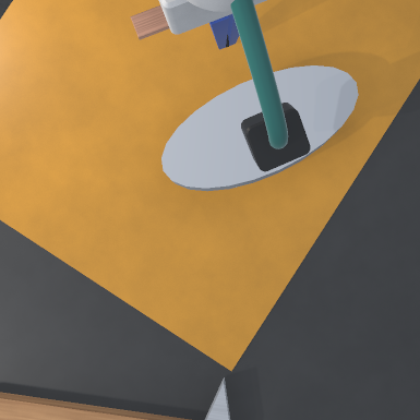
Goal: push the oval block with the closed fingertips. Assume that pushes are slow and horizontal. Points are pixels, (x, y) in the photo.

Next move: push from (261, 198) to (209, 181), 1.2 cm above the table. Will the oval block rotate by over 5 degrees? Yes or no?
Yes
